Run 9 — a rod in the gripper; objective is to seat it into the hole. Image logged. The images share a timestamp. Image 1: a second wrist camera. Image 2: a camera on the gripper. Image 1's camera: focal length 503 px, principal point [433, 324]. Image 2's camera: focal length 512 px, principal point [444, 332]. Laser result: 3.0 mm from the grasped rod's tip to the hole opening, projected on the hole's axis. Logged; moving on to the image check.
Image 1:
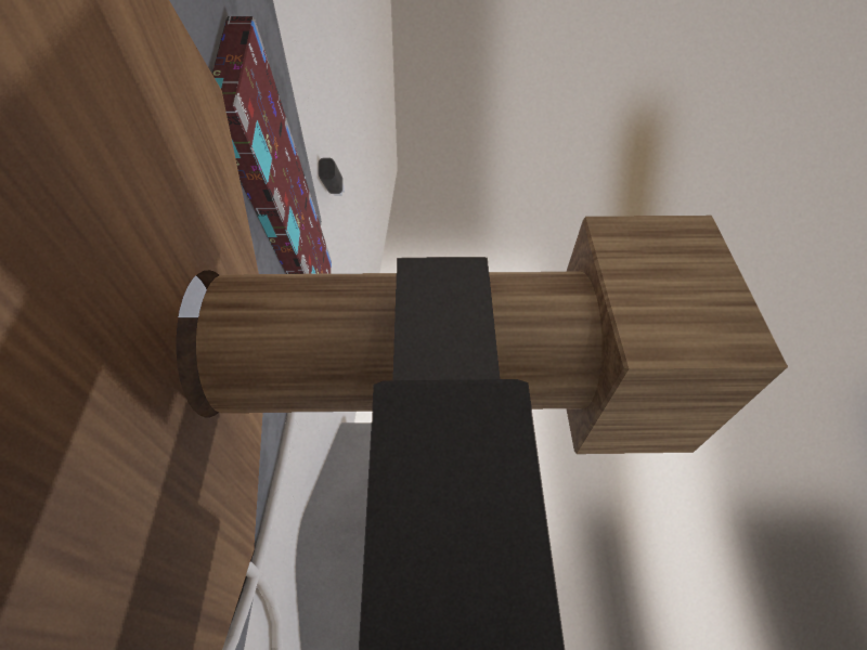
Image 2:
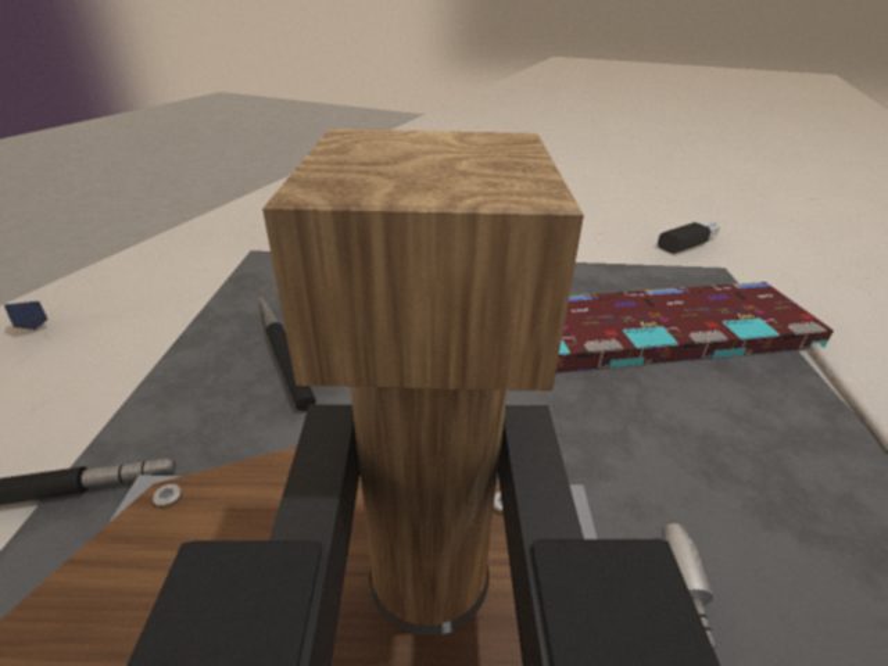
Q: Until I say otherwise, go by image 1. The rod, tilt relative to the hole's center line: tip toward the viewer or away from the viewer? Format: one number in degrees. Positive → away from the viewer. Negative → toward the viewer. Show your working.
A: Tip at [227, 343]
50 mm back along its center line: [487, 340]
If it were straight, that would be at [487, 340]
The difference has a component of 0.0 px toward the viewer
At about 0.62 px/mm, that's 0.0 / 0.62 = 0.0 mm
Its back end leans asin(0.0 / 50) = 0° that way
Answer: 0
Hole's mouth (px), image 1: [212, 343]
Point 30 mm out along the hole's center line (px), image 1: [368, 341]
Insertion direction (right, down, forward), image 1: [-1.00, 0.01, -0.01]
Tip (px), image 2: [429, 566]
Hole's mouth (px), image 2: [429, 572]
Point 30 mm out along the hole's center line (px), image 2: [429, 489]
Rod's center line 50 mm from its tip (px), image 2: [429, 405]
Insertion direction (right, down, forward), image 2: [-0.02, 0.82, 0.57]
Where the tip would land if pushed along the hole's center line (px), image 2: [429, 573]
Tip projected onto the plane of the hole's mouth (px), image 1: [212, 343]
